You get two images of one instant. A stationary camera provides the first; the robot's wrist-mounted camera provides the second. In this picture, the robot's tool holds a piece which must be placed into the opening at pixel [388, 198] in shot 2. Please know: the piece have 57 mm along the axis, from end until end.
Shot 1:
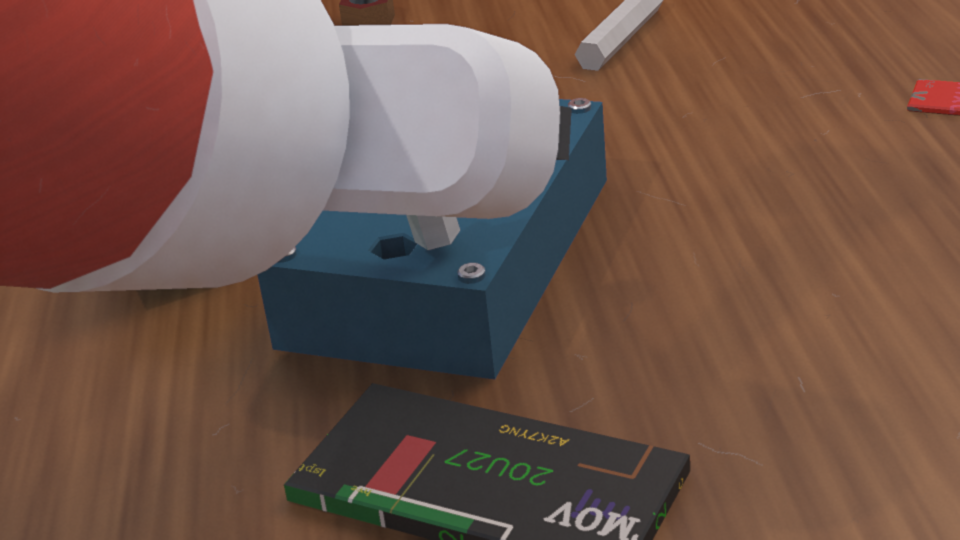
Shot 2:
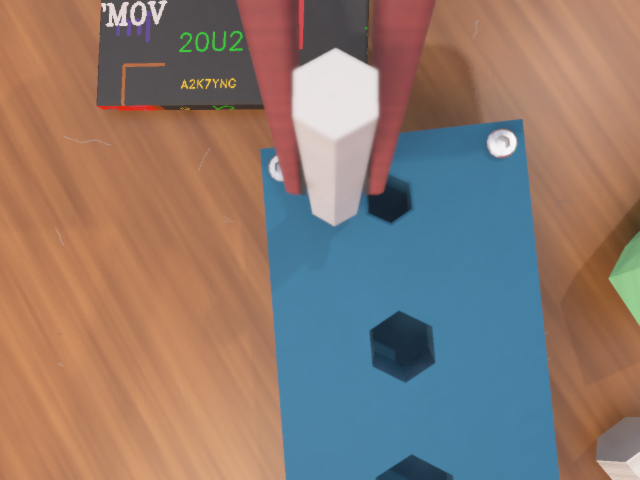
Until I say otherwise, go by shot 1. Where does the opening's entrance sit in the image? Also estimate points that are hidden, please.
(393, 246)
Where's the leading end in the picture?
(437, 236)
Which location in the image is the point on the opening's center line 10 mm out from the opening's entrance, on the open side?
(388, 212)
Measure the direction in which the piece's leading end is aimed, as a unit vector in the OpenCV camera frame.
[0.23, 0.79, 0.57]
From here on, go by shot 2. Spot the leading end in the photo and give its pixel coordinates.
(334, 201)
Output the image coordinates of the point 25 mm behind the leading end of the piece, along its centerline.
(334, 170)
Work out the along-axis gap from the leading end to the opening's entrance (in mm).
4.3
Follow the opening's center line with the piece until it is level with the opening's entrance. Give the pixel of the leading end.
(336, 203)
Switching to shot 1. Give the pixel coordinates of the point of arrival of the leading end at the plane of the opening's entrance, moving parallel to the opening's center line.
(439, 250)
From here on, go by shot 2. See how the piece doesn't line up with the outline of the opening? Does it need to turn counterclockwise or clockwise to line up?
counterclockwise
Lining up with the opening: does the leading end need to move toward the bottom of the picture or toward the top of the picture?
up
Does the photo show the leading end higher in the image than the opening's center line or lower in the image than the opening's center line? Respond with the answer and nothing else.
lower
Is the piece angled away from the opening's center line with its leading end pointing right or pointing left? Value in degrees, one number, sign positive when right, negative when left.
-6
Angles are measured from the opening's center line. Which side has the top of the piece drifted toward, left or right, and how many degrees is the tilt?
Right, 6°
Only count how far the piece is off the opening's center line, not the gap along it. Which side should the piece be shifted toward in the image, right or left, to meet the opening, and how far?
Right, 12.6 mm
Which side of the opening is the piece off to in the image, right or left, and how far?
Left, 12.6 mm
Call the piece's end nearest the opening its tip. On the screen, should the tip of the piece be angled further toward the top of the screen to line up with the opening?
Yes
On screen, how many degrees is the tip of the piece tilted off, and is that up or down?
7°, down
